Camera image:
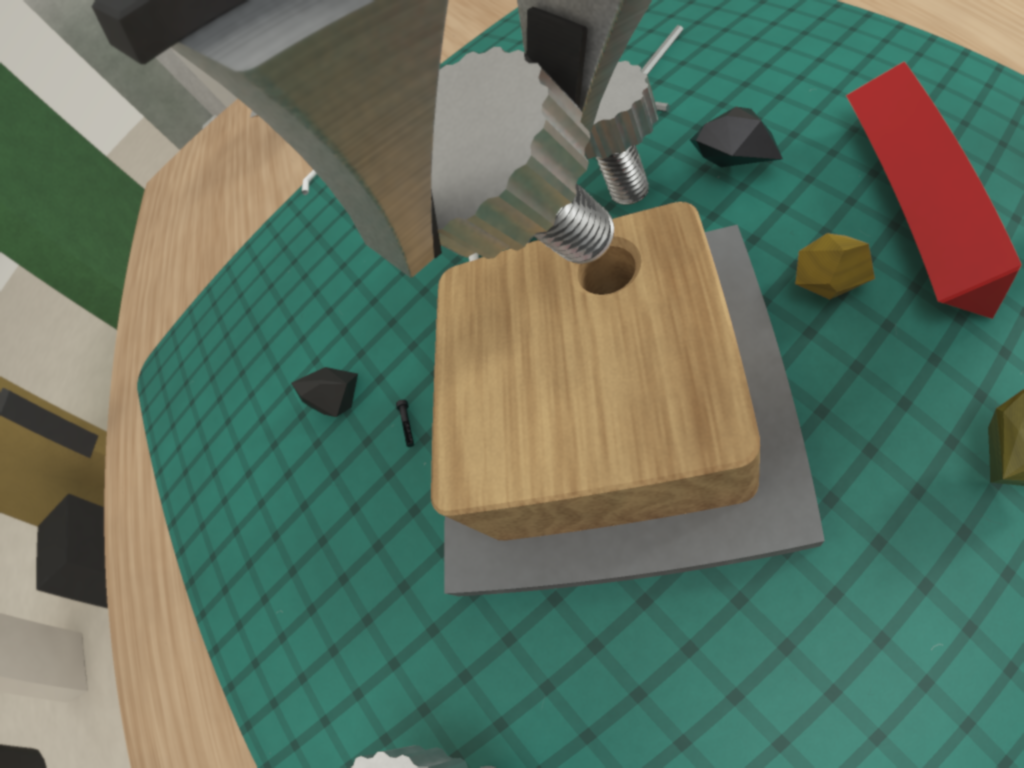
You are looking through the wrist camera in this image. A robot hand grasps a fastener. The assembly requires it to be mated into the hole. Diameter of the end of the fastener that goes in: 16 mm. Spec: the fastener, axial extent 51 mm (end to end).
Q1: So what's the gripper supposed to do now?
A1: Tilt the fastener's top 14.5° right and 11.0° away from the camera, pivoting on its tip. Shift the fastener 1.0 mm right and 1.6 mm away from the camera. Then push it straight in.
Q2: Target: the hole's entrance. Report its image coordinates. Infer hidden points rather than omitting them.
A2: (604, 265)
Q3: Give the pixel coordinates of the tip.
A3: (586, 235)
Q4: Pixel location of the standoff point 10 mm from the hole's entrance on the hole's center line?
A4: (593, 242)
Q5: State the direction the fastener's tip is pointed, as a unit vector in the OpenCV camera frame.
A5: [0.56, 0.15, 0.82]
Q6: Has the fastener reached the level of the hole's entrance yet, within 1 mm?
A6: no
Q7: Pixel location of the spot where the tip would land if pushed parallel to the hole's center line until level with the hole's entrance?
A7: (602, 271)
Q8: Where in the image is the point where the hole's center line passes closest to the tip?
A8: (588, 229)
